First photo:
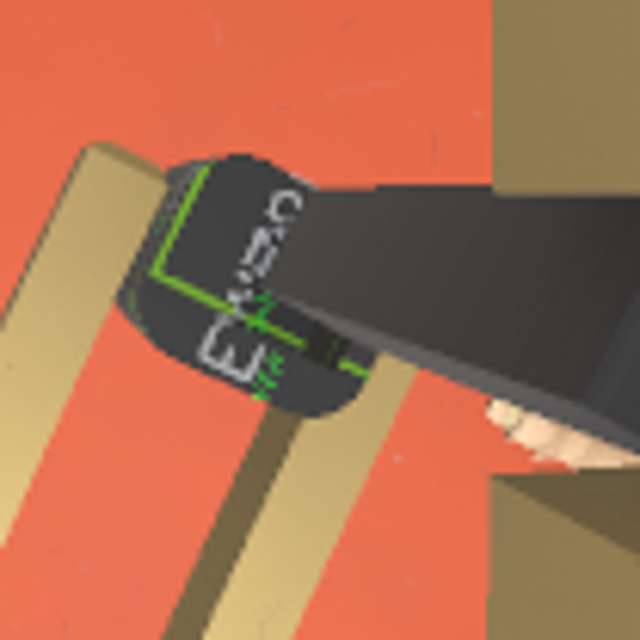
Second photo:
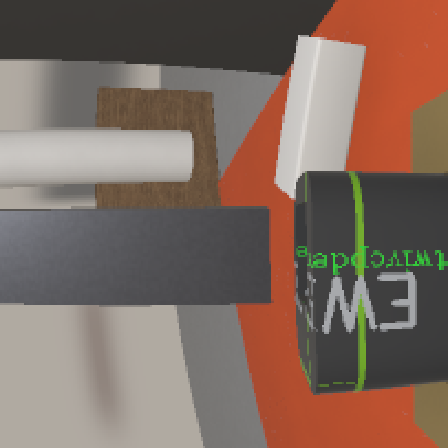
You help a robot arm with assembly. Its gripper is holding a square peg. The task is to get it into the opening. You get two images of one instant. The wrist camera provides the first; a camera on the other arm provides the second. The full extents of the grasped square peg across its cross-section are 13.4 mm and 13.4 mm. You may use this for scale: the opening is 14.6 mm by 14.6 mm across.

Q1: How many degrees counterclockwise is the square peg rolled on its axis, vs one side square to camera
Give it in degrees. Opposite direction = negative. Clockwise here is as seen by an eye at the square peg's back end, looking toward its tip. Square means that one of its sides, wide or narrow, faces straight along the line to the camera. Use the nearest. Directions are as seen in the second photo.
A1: -6
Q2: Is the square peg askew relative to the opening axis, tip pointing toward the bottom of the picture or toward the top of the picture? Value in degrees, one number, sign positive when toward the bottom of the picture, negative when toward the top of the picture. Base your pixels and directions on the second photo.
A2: 0
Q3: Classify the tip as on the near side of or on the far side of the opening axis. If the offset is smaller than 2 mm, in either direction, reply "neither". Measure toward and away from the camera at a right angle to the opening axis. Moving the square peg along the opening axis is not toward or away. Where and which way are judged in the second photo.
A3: Far side
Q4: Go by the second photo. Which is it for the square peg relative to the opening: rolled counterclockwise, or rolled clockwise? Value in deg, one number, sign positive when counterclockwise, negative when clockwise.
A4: -3
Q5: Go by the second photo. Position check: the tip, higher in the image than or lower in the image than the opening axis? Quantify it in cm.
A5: Higher, 0.03 cm
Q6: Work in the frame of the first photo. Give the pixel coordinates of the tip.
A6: (333, 264)
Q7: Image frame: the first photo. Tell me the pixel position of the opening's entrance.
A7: (308, 294)
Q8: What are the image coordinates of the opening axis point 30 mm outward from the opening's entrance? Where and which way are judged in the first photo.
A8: (374, 315)
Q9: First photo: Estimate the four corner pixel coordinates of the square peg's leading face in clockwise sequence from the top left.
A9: (312, 186), (407, 242), (354, 340), (257, 287)
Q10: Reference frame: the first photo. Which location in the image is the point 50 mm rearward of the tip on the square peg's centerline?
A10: (474, 295)
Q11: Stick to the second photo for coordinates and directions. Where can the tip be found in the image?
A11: (268, 251)
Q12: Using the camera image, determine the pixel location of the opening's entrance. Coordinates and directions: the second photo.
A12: (301, 253)
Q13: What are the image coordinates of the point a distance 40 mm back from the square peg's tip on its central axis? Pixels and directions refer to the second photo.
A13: (27, 253)
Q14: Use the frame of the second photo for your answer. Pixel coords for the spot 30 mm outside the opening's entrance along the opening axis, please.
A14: (101, 255)
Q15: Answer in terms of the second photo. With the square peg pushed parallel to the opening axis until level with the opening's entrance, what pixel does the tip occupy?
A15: (298, 251)
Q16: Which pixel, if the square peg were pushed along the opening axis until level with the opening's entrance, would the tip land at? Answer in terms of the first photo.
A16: (324, 262)
